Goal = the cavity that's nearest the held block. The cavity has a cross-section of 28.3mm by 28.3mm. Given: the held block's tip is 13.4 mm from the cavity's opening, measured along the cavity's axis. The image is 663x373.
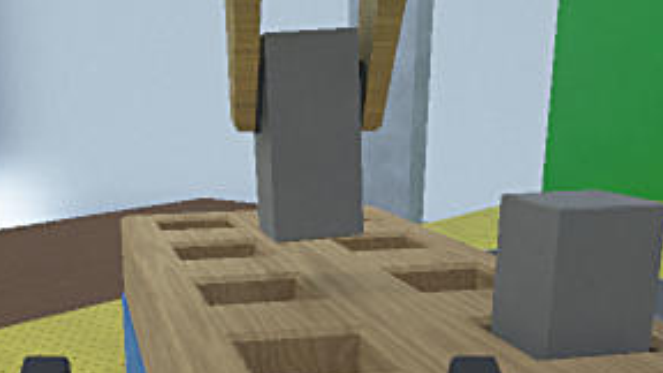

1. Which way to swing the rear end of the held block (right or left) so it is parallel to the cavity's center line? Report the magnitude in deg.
Right, 3.1 degrees

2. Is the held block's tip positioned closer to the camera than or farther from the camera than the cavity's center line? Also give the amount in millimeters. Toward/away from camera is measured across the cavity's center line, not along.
Unclear from this view: somewhere between 1.0 mm farther and 12.0 mm farther. I'd look again from closer, or from another side.

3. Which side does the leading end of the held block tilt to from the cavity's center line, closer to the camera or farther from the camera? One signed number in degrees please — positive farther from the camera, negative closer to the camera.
-1.1

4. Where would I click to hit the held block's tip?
(309, 233)

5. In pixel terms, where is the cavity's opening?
(256, 287)

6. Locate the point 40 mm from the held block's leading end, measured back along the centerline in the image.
(302, 74)

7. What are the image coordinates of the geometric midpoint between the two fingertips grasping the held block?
(305, 128)

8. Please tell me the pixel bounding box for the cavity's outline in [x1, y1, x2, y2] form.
[195, 273, 324, 304]

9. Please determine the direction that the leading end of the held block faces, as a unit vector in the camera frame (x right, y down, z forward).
[0.07, 0.96, 0.26]

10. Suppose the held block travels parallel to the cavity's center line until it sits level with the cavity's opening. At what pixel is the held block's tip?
(308, 283)
